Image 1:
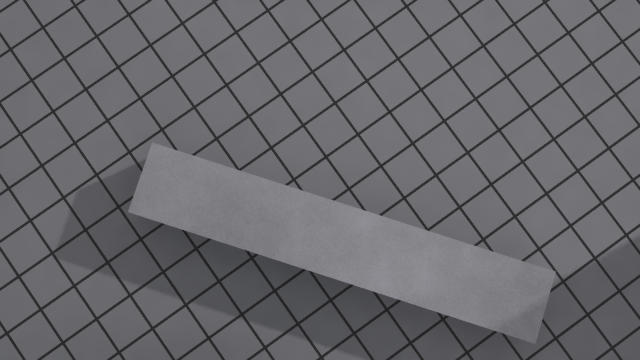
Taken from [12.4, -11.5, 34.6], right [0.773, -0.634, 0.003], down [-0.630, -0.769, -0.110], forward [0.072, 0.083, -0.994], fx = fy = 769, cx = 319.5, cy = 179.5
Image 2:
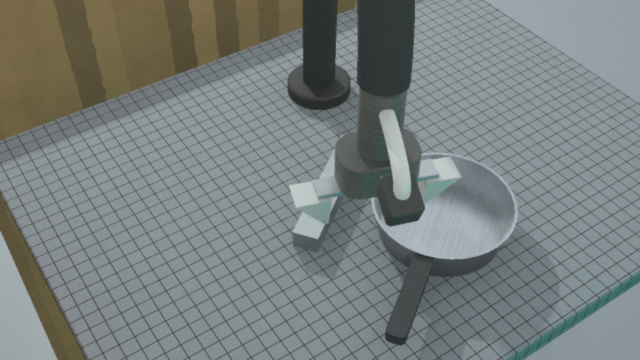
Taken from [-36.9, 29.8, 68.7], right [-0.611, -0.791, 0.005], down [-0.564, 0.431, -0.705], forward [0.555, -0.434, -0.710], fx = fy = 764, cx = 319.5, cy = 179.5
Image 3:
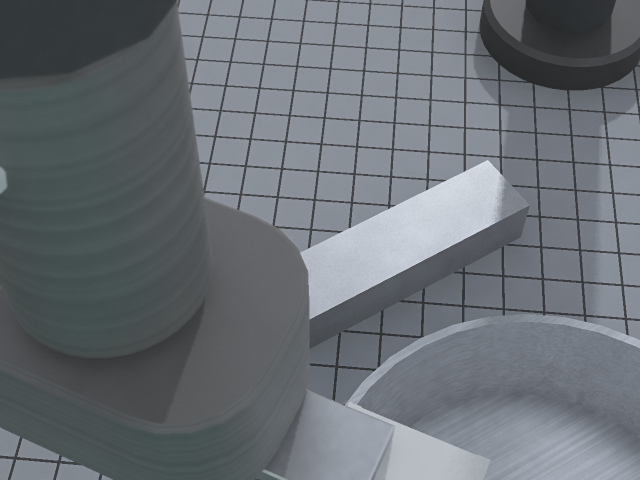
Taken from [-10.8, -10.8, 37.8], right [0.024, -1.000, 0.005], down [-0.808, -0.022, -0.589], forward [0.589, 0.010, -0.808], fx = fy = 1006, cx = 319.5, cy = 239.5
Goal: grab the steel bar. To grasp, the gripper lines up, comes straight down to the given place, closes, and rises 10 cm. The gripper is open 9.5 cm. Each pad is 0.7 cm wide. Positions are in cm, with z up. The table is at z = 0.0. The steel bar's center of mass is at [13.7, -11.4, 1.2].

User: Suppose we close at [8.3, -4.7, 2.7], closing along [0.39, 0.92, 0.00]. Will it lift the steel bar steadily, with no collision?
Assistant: No.
